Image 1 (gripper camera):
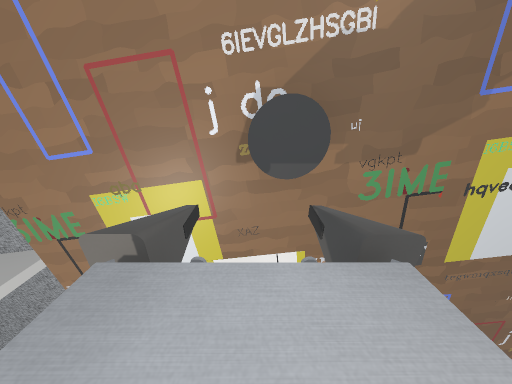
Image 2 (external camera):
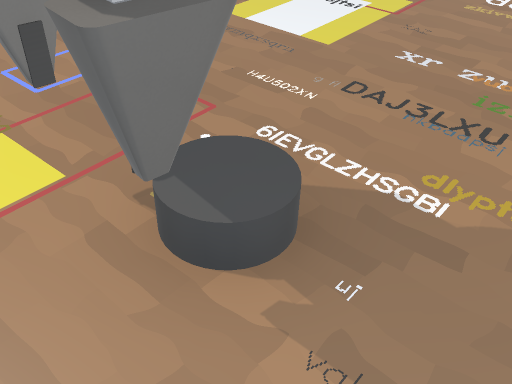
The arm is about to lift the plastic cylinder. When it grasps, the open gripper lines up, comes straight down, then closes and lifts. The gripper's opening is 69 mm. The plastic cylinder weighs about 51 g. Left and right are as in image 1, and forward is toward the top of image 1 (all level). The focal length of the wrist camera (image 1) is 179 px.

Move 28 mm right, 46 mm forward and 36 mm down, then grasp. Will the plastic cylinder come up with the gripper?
Yes.

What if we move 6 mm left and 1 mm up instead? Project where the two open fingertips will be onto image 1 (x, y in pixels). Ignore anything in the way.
[189, 211] and [300, 211]
